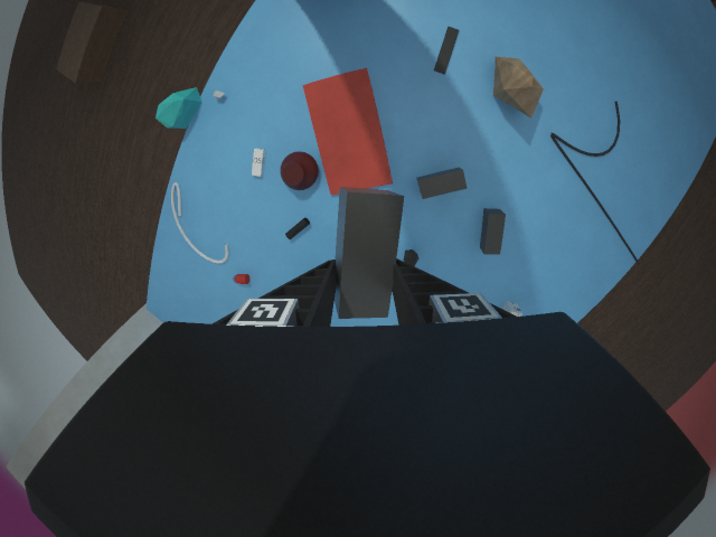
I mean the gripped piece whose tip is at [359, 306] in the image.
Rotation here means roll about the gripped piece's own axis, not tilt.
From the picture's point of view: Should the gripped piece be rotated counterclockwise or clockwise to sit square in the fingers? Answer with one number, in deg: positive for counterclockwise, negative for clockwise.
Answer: -11
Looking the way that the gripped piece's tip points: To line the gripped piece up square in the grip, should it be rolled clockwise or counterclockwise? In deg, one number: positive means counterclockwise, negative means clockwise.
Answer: -11
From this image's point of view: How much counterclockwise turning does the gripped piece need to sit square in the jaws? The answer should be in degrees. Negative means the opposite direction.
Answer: -11
